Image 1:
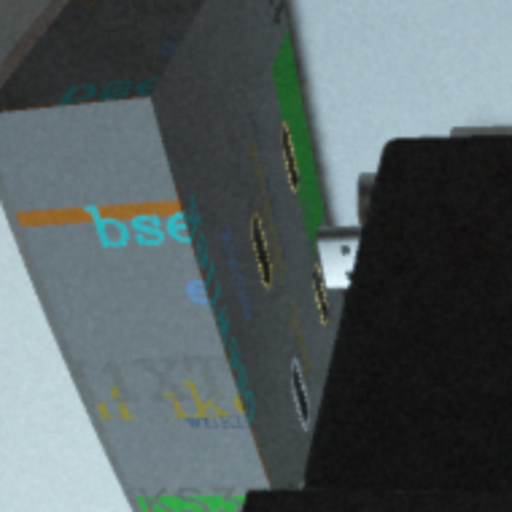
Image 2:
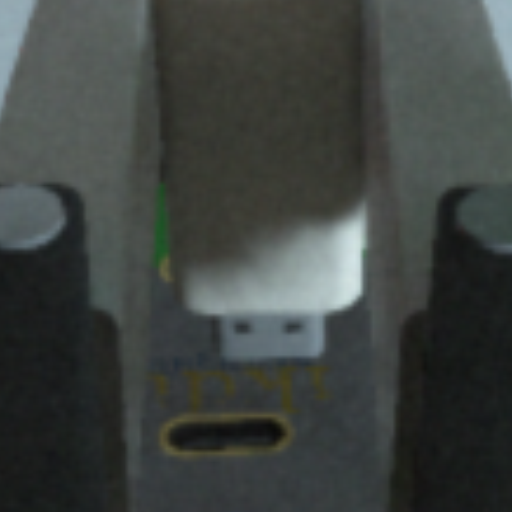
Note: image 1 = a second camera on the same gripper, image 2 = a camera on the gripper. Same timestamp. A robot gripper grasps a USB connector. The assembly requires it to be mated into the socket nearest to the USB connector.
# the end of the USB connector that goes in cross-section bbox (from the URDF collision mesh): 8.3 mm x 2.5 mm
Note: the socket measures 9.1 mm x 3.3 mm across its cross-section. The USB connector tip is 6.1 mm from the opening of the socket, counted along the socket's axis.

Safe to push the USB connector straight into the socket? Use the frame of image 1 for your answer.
No. Twist the USB connector 2.1° counterclockwise, as seen from its back end. Move the USB connector 1.2 mm up in the image and 4.3 mm towards the camera. Then push it straight in.

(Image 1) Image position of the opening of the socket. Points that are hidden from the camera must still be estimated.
x=261, y=251

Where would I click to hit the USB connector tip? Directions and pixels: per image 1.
x=321, y=258

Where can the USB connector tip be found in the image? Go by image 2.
x=268, y=349

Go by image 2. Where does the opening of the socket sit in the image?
x=225, y=434

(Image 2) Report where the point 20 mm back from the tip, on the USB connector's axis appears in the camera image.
x=262, y=133

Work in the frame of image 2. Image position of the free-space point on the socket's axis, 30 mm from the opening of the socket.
x=205, y=109

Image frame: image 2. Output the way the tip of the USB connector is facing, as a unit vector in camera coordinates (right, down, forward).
[0.02, 0.84, 0.54]

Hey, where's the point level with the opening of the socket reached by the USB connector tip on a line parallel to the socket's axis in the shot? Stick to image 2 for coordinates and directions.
x=271, y=408

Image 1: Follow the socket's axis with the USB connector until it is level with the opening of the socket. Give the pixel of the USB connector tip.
x=272, y=261
